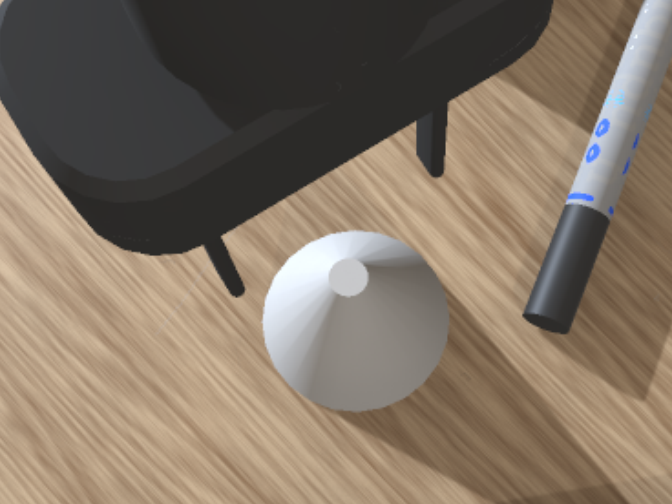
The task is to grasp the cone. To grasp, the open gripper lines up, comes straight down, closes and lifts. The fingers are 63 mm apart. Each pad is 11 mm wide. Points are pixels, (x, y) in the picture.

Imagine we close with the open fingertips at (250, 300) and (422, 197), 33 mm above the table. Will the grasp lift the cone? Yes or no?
No
